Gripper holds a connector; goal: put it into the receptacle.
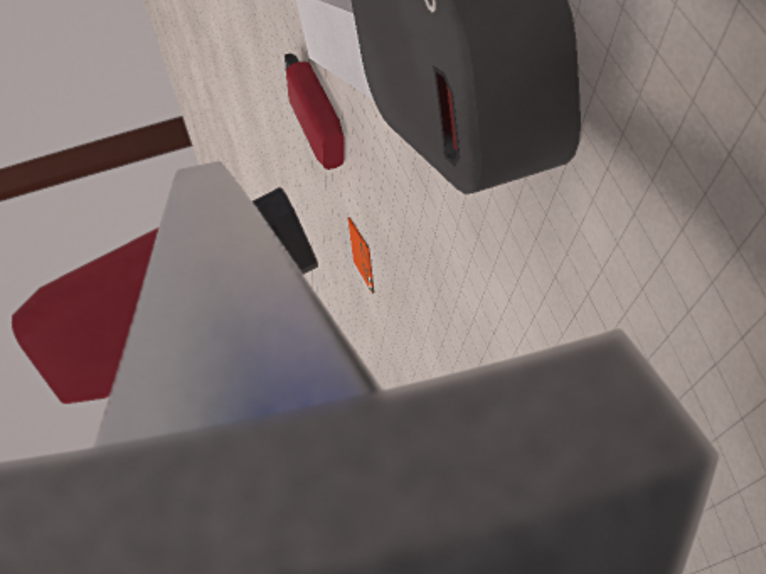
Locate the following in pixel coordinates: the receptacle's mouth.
(447,119)
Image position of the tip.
(302,229)
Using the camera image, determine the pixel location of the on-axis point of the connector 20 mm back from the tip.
(183,289)
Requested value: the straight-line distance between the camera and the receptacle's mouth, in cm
13.1 cm
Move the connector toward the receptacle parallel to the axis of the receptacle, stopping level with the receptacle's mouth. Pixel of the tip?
(466,180)
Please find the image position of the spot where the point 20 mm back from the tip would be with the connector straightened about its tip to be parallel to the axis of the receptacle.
(173,266)
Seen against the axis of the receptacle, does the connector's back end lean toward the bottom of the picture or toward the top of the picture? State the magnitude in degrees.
11° down
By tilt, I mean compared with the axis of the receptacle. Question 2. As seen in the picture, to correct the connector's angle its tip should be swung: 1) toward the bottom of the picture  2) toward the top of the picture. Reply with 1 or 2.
1
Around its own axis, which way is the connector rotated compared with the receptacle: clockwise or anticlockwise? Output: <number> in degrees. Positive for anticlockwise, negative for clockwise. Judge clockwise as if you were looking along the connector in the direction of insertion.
0
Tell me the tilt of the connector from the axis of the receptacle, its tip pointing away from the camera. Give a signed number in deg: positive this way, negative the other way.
-5
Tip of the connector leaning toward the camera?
Yes
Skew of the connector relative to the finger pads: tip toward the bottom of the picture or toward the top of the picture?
up
